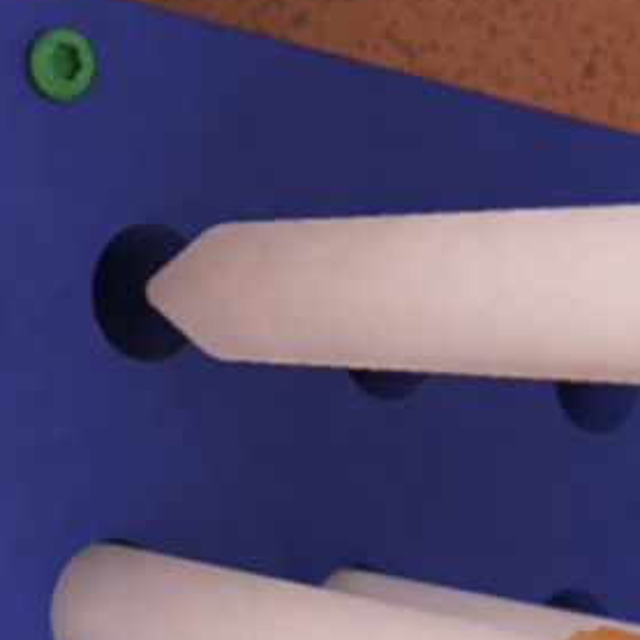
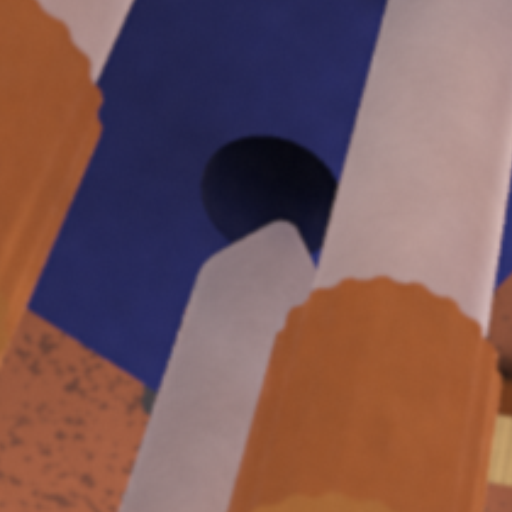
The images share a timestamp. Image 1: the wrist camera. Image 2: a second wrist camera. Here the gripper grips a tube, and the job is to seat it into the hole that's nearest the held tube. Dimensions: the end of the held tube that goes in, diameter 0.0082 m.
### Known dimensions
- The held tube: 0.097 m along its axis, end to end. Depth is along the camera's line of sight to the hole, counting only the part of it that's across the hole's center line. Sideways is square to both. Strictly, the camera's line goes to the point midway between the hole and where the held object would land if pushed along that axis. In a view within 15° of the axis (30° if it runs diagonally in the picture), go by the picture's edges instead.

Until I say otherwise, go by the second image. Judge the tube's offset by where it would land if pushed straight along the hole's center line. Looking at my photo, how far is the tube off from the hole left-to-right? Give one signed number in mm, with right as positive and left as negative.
+1 mm
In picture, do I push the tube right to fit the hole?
No
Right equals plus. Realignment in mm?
-1 mm
